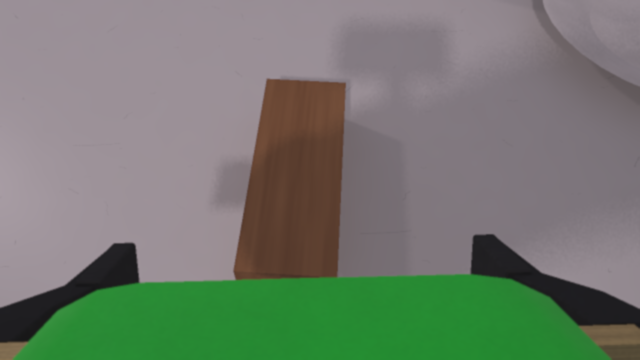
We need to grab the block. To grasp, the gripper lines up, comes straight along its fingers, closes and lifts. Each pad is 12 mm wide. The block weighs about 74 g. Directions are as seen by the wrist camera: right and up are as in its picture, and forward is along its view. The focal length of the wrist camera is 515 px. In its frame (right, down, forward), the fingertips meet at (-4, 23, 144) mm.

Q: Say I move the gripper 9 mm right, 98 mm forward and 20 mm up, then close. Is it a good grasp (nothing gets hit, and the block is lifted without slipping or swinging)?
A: Yes.

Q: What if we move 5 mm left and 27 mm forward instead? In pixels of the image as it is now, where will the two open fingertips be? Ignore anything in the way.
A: (151, 253) and (432, 247)

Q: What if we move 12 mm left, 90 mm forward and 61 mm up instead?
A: (182, 98) and (387, 95)

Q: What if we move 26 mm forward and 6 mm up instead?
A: (166, 236) and (447, 230)

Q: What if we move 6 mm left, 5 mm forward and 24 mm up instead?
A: (125, 181) and (445, 175)

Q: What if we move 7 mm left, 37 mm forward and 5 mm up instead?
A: (155, 235) and (420, 229)

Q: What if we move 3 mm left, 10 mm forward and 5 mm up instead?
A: (139, 245) and (449, 238)

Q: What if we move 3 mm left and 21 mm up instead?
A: (126, 190) and (458, 183)
